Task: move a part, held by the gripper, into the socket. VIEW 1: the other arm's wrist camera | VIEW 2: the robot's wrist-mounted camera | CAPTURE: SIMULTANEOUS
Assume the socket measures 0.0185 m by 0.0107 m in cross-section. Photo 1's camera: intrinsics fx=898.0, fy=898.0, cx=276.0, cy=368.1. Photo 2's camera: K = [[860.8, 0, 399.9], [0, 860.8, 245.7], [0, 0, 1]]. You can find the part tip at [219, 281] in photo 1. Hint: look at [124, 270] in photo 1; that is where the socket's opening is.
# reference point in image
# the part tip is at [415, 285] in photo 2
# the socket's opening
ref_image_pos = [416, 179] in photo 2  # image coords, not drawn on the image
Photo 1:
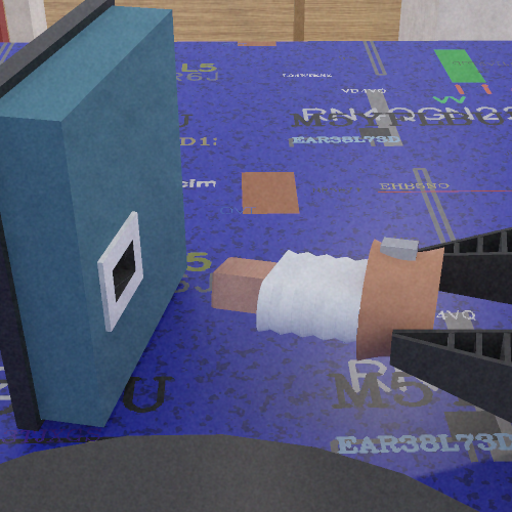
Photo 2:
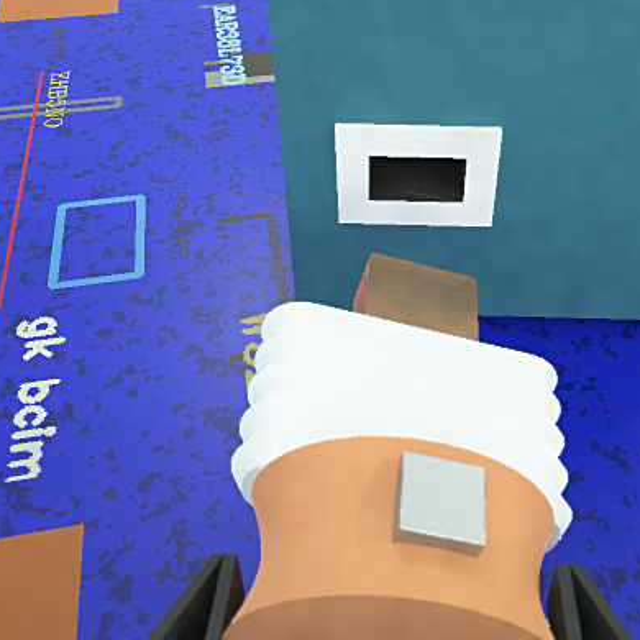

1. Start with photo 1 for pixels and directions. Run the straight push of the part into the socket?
Not yet. Roll the part 15° counterclockwise, as seen from its rear end. Then guide it straight in.
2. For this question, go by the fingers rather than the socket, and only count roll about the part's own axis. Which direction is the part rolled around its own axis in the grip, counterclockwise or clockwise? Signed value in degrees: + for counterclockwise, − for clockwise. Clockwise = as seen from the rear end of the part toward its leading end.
-15
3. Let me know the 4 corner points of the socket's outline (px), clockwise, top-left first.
[132, 239], [135, 270], [116, 303], [112, 270]
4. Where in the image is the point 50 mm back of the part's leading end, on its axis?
[393, 303]
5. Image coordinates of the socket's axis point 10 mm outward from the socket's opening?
[157, 274]
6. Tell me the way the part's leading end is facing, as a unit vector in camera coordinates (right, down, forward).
[-0.98, -0.14, 0.16]
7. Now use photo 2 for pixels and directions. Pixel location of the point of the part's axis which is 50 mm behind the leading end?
[400, 569]
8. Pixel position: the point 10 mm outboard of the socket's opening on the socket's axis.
[416, 213]
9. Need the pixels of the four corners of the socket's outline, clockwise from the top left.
[368, 155], [467, 158], [463, 202], [368, 200]
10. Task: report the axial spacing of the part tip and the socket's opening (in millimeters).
29 mm
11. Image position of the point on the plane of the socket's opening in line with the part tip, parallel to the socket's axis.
[416, 180]
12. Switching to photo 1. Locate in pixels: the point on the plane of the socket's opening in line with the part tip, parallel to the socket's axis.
[124, 271]
